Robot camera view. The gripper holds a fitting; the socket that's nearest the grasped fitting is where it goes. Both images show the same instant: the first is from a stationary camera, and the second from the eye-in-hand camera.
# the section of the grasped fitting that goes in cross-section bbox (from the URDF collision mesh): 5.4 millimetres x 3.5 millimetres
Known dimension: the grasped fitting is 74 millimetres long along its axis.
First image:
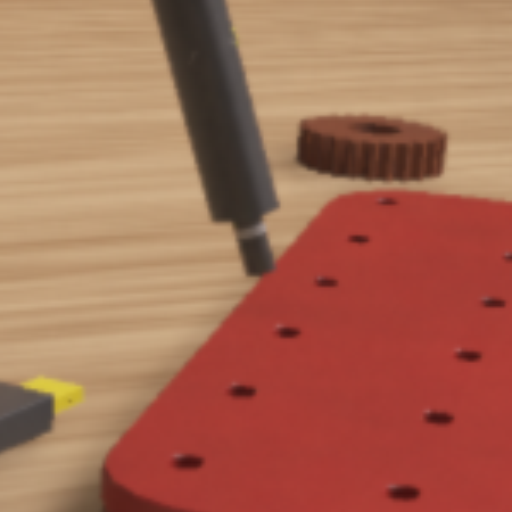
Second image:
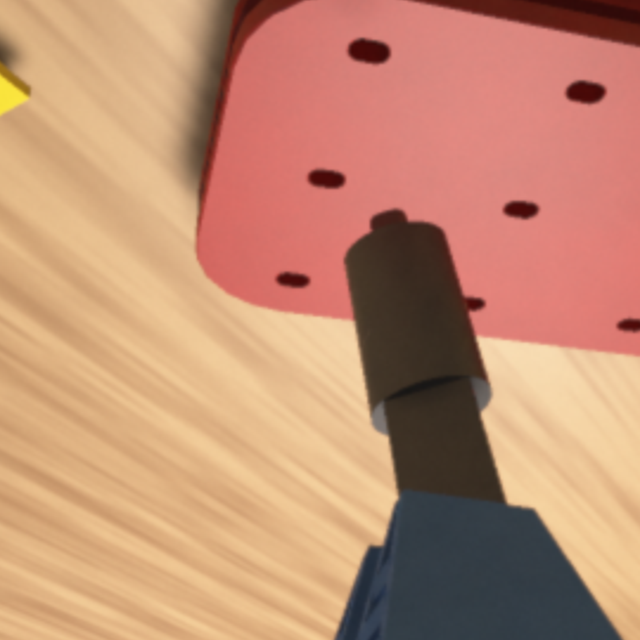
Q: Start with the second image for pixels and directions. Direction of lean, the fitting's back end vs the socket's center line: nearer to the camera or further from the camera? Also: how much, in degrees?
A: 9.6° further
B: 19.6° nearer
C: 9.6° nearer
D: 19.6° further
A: B
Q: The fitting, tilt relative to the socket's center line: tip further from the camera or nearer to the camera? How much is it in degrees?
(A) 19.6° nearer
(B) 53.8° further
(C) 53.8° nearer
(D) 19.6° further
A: D
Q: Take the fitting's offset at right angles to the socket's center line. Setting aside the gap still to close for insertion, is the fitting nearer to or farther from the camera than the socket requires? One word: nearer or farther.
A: farther
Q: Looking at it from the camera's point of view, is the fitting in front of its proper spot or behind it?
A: behind
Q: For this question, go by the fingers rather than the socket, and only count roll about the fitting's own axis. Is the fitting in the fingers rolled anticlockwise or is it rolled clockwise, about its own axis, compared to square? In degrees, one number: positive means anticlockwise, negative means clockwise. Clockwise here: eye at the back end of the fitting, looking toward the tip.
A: 28.9
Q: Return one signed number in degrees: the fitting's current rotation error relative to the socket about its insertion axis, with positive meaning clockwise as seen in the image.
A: -28.9
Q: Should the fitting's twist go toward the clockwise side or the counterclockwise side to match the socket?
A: clockwise
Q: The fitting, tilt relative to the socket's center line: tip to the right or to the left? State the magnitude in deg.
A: left, 5.5°
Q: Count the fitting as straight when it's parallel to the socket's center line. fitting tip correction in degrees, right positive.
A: 5.5
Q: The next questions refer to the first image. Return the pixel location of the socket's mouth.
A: (186, 461)
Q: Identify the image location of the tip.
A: (261, 272)
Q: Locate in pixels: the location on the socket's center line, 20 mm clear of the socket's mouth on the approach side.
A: (197, 311)
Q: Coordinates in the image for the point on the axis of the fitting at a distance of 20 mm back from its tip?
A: (219, 115)
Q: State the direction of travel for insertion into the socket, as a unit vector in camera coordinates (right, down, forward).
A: [-0.06, 0.90, 0.44]
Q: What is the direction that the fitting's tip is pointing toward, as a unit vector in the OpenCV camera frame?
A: [0.28, 0.90, 0.34]
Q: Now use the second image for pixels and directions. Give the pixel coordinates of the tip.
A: (388, 220)
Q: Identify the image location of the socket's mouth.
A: (369, 51)
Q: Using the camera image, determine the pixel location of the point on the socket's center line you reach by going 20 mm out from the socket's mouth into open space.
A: (372, 156)
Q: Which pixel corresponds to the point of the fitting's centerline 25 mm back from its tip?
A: (412, 325)
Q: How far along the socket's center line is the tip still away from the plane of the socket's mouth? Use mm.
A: 24.9 mm
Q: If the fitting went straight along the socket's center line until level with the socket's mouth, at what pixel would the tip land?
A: (383, 90)
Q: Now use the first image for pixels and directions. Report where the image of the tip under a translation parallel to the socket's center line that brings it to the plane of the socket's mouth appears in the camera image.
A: (244, 460)
